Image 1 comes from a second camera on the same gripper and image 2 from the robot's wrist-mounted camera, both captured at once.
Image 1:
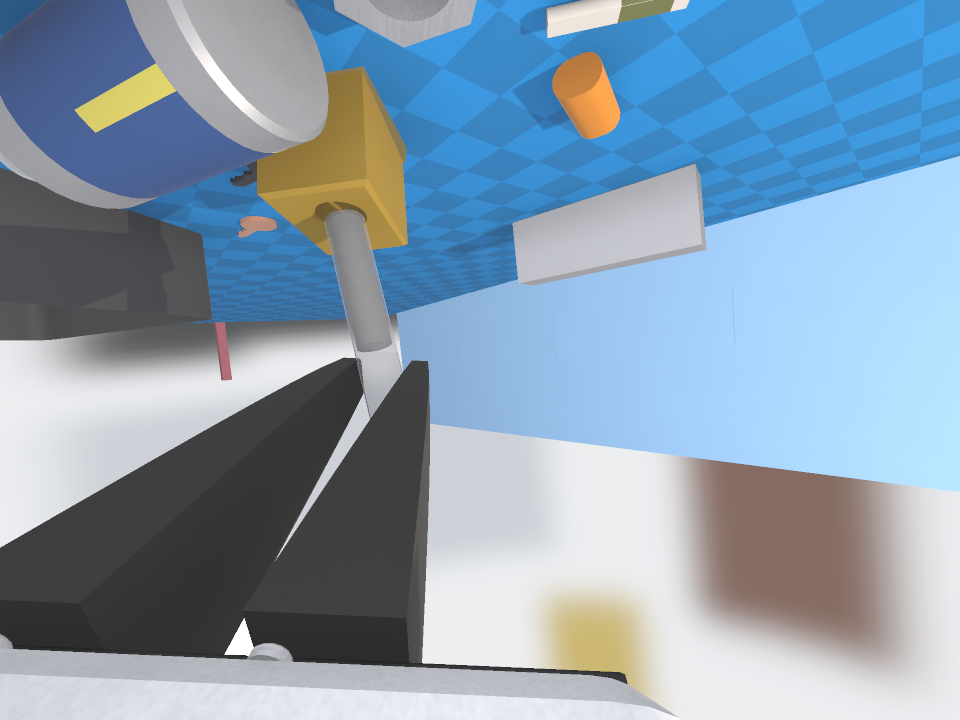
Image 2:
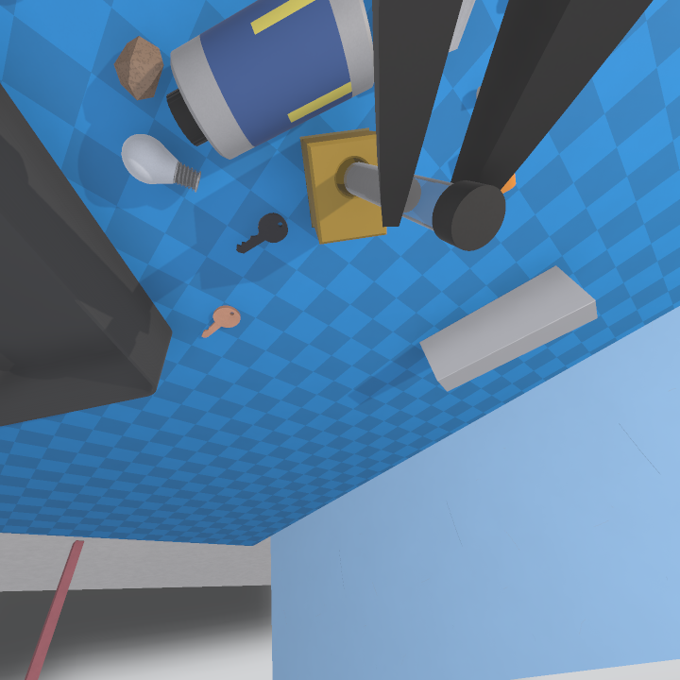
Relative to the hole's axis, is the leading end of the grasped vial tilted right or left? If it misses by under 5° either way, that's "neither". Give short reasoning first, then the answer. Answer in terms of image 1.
Leading end at (344, 219)
50 mm back along its center line: (370, 325)
If it were straight, that would be at (348, 330)
The difference has a component of 21.5 px right
At about 2.51 px/mm, that's 21.5 / 2.51 = 8.6 mm
Its back end leans asin(8.6 / 50) = 10° that way, so its leading end points left
Final answer: left
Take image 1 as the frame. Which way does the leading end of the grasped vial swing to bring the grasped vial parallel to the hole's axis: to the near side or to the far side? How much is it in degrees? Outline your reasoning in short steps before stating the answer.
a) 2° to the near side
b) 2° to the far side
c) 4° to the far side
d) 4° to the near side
If it were straight, the grasped vial would be seen about 61° from end-on
It's seen about 57° from end-on
Its back end leans 61 - 57 = 4° to the near side, so its leading end points to the far side
Final answer: d
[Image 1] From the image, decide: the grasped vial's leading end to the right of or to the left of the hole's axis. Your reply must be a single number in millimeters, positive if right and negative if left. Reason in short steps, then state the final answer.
Leading end at (344, 219), hole at (340, 216)
Gap along the axis ≈ 1.6 mm
Pushed straight in, it lands at (344, 216)
Its miss has a component of 4.0 px right
Scale that way ≈ 2.43 px/mm
Offset = 4.0 / 2.43 = 1.6 mm
Final answer: +1.6
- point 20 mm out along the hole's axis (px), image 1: (341, 259)
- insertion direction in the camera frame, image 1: [-0.09, -0.98, 0.15]
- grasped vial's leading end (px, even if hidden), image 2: (356, 178)
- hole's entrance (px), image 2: (353, 178)
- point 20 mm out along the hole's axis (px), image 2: (360, 183)
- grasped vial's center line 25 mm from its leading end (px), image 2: (374, 184)
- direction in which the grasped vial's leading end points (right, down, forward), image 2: [-0.31, -0.53, 0.79]
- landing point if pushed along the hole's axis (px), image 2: (356, 178)
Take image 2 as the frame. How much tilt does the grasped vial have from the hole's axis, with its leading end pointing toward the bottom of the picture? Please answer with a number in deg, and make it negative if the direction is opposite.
+1
